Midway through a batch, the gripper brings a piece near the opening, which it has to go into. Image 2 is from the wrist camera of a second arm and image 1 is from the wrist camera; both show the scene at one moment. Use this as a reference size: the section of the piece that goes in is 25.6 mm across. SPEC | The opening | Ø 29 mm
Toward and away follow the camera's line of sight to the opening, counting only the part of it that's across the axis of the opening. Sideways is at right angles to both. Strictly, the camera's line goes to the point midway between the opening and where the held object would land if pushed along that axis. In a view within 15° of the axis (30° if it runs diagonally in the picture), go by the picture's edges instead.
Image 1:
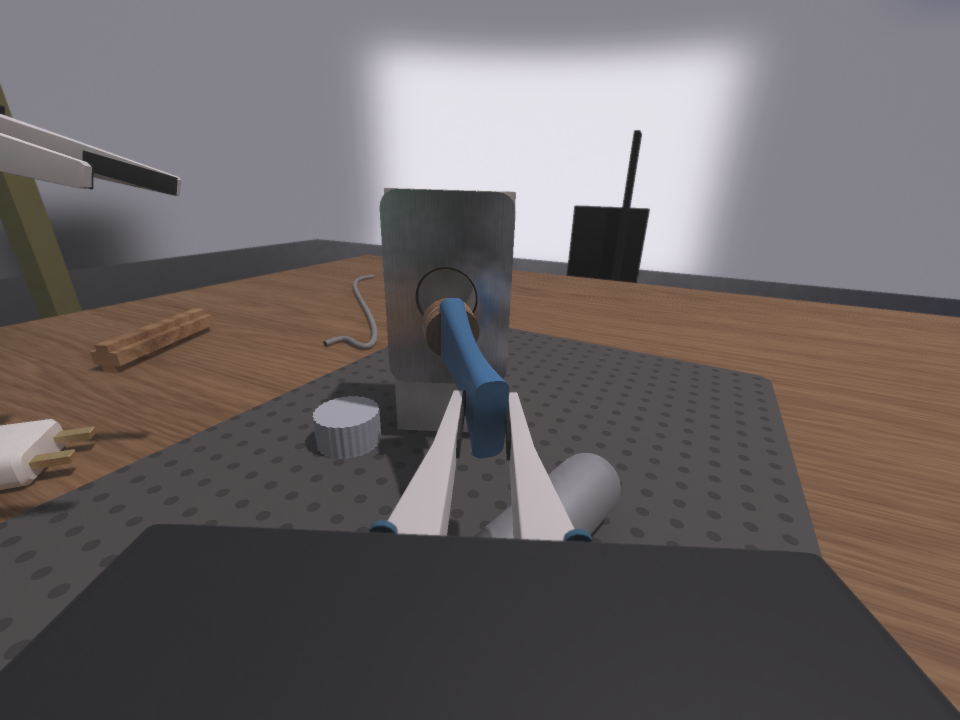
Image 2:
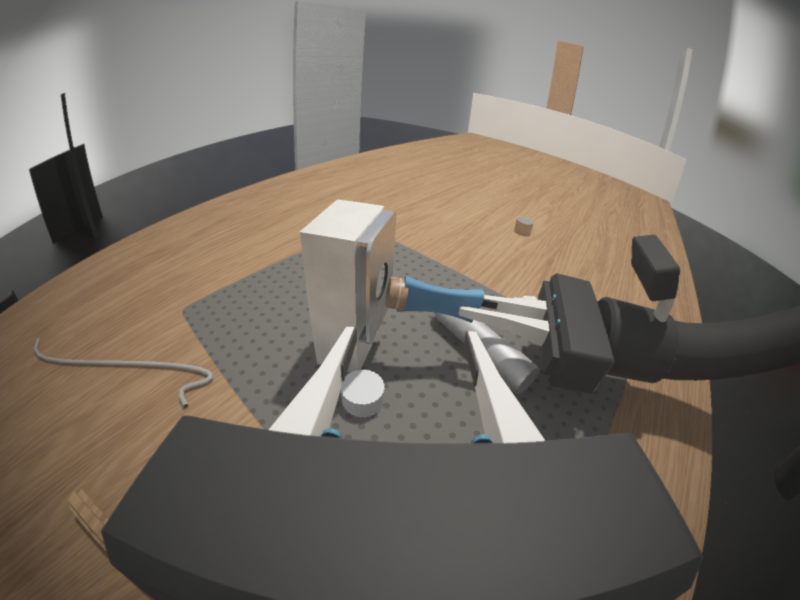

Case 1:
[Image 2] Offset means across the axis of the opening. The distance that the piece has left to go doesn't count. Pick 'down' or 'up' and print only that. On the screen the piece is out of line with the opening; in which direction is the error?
down

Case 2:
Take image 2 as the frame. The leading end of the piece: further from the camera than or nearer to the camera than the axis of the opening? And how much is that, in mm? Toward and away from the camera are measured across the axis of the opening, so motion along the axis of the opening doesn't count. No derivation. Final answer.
6.7 mm further

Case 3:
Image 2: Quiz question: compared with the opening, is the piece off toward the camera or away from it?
Away from it

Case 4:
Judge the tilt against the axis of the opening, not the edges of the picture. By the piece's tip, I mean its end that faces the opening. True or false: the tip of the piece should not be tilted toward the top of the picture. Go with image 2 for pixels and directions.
False

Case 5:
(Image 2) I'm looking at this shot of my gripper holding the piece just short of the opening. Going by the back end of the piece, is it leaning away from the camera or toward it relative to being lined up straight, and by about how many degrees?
Away from the camera, 18.9°

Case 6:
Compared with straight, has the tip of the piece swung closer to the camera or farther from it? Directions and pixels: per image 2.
closer
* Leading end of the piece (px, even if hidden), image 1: (447, 320)
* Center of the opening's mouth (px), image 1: (446, 298)
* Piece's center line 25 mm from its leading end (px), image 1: (458, 345)
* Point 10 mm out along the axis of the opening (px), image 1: (444, 303)
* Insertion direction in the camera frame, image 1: [0.03, -0.39, 0.92]
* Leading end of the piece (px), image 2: (388, 292)
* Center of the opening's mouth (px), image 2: (382, 281)
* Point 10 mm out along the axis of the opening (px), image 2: (394, 283)
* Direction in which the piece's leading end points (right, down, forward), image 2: [-0.97, -0.15, -0.18]
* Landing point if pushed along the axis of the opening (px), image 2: (382, 290)
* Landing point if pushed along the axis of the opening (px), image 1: (448, 317)
